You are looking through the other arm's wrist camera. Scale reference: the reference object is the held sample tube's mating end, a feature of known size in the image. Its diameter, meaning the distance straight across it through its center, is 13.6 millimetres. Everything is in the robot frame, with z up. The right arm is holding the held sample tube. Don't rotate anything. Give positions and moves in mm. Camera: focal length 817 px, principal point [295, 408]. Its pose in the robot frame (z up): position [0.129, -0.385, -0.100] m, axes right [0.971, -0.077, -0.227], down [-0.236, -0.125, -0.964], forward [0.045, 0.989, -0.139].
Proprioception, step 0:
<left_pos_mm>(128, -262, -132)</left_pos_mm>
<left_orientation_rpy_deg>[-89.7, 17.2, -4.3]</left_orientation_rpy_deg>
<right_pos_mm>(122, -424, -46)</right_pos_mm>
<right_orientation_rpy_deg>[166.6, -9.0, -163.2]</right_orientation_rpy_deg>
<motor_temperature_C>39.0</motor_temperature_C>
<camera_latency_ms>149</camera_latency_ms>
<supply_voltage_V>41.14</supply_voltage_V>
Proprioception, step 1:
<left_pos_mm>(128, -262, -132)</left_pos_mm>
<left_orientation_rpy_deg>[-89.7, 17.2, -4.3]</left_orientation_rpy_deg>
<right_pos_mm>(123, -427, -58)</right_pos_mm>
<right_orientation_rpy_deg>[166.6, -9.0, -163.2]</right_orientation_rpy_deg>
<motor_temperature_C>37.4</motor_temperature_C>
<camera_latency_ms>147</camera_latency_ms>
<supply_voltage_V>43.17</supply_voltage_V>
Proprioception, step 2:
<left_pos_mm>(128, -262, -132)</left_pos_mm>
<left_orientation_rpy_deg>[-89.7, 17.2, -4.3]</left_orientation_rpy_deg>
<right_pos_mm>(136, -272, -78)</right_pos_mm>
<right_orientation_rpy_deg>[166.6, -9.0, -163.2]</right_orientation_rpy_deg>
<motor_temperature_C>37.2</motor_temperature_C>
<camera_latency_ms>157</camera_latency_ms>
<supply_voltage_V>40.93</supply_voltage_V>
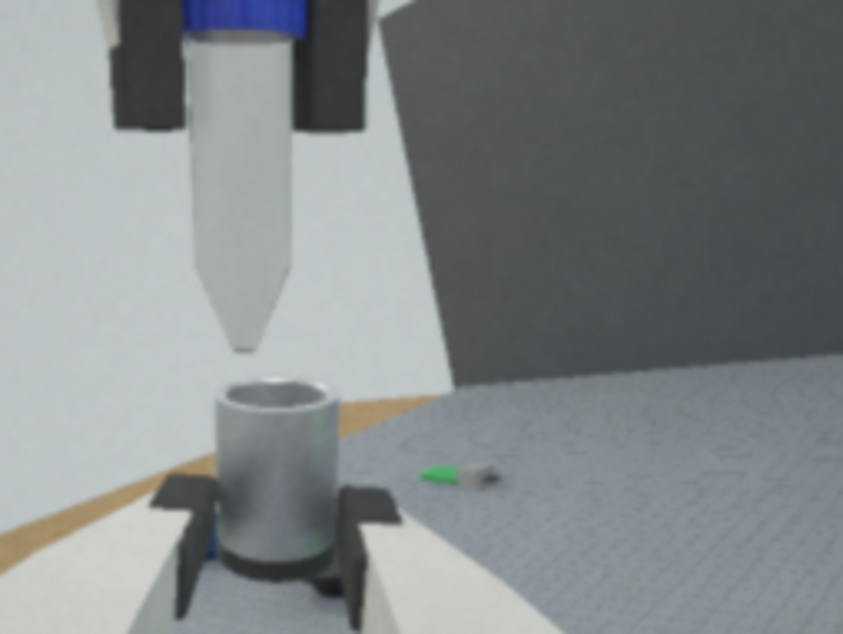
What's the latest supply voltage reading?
40.93 V
